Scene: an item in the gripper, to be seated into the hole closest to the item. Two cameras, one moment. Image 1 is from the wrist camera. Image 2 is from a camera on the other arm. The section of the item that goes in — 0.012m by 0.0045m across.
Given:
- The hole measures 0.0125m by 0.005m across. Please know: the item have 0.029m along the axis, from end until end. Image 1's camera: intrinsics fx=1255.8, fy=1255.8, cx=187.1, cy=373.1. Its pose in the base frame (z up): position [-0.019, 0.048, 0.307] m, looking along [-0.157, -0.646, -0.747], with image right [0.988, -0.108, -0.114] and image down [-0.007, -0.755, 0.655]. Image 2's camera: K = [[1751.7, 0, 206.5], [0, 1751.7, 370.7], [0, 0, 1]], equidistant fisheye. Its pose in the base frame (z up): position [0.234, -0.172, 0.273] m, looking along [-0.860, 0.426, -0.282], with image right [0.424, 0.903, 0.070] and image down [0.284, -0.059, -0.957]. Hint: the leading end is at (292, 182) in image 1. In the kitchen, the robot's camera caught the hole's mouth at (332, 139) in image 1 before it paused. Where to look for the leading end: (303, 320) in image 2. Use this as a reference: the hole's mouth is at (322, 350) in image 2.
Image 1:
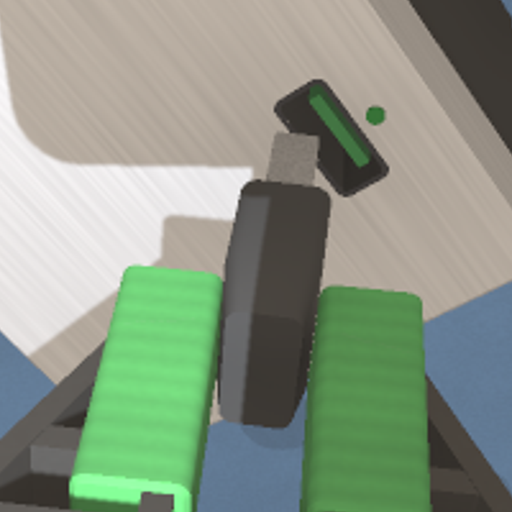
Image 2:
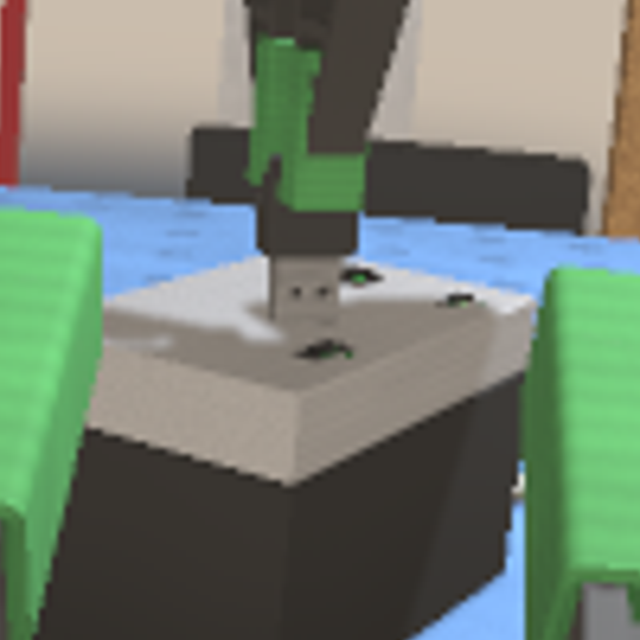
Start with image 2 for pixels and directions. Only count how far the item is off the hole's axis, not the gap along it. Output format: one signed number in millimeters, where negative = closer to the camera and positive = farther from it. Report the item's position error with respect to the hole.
2.5

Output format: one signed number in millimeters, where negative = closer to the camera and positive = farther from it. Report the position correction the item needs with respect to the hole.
-2.5

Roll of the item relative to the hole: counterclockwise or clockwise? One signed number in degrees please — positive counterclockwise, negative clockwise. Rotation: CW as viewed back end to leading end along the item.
-40

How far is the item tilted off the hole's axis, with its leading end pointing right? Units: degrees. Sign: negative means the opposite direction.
+3

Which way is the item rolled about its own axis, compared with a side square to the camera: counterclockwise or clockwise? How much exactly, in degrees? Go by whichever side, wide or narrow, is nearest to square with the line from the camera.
Hard to tell from this view: somewhere between 12 degrees counterclockwise and 57 degrees counterclockwise. I'd look again from closer, or from another side.
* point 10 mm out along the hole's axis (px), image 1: (329, 191)
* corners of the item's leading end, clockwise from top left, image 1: (275, 130), (319, 135), (307, 231), (265, 226)
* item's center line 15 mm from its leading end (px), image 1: (276, 271)
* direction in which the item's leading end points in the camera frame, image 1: [0.16, -0.67, 0.72]
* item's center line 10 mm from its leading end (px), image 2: (305, 265)
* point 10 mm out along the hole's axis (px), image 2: (327, 296)
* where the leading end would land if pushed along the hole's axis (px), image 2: (301, 344)
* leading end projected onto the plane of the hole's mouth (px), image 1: (294, 159)

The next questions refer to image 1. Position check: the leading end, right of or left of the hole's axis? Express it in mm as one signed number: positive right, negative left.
-3.8

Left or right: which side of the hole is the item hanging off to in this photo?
left

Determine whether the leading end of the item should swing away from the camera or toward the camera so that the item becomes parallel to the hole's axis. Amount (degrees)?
2 degrees away
